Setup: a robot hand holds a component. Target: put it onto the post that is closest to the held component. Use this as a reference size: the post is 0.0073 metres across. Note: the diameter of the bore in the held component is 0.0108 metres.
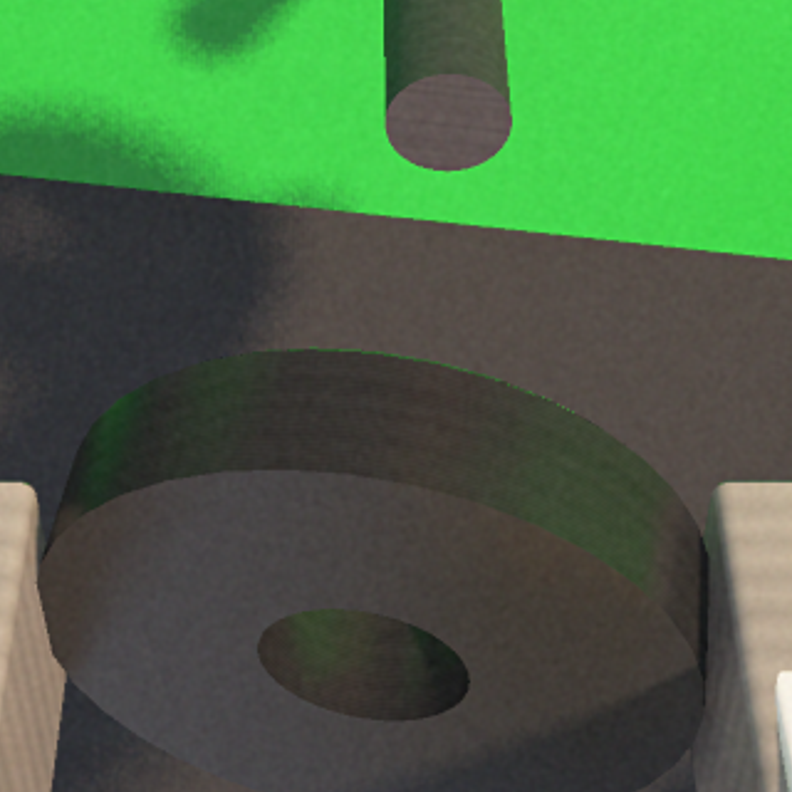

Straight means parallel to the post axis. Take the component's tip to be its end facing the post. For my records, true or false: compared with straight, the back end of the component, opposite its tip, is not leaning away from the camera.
False
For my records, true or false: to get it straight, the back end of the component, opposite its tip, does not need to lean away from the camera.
True
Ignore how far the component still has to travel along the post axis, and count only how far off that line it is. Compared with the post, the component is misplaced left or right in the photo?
Left
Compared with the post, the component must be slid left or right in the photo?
Right
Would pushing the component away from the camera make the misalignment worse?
Yes
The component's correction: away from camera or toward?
Toward the camera.
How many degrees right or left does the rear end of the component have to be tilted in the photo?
10° right.
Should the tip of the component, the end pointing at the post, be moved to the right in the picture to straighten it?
No
